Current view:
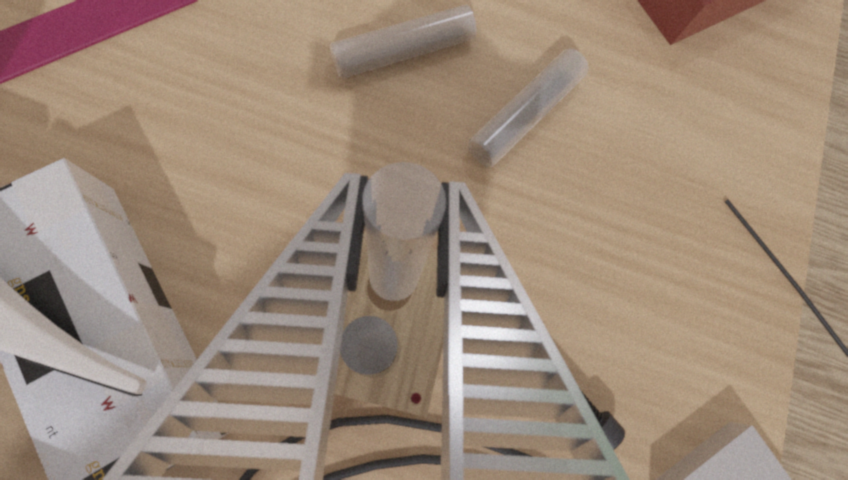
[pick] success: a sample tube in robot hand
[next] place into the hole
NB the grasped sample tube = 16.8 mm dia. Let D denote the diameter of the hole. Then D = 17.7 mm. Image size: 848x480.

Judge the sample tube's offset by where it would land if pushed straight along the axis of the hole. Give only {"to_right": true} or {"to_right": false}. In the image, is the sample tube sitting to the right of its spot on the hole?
{"to_right": true}
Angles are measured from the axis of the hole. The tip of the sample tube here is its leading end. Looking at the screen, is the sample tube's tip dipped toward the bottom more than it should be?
Yes
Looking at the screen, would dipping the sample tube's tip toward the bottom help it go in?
No
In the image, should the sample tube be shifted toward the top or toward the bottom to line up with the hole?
Toward the bottom
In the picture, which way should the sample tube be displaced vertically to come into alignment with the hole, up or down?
Down
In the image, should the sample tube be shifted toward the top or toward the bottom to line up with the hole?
Toward the bottom
